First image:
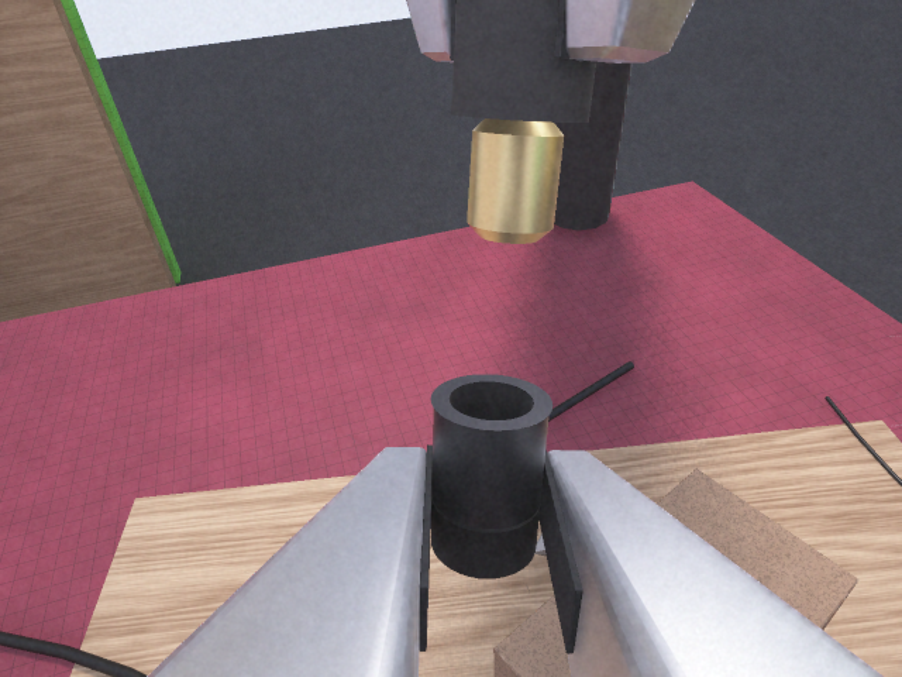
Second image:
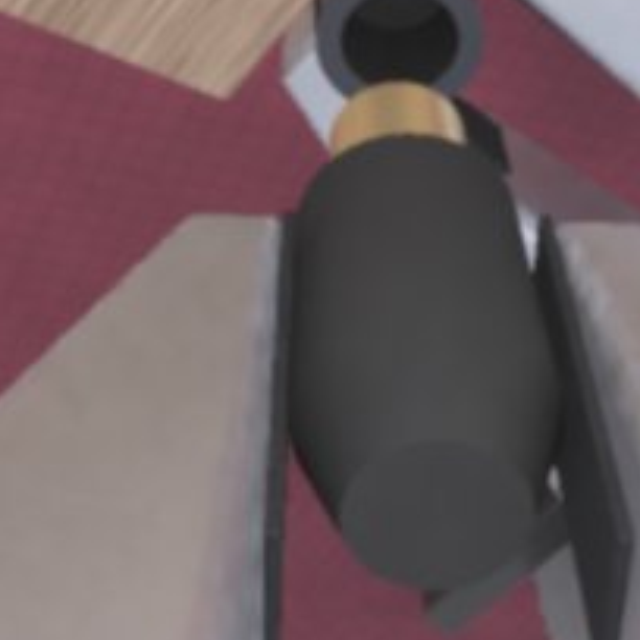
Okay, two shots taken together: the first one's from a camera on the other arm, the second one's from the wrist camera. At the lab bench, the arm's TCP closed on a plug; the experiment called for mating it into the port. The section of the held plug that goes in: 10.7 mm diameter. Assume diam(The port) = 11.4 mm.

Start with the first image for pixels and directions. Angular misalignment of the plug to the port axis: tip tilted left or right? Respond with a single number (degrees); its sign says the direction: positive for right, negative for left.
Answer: -1

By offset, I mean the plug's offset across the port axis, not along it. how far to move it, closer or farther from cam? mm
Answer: closer, 2.7 mm

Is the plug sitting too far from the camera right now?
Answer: Yes
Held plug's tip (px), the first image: (508, 236)
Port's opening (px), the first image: (491, 400)
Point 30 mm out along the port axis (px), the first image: (504, 169)
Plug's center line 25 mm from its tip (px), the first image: (528, 11)
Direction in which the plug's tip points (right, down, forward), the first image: [-0.05, 0.93, 0.38]
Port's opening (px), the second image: (399, 40)
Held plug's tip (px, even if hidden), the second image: (395, 132)
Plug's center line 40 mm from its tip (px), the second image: (435, 504)
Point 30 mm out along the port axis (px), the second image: (414, 219)
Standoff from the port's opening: 21.6 mm
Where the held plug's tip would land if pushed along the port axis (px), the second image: (388, 15)
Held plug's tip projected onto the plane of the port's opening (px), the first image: (499, 391)
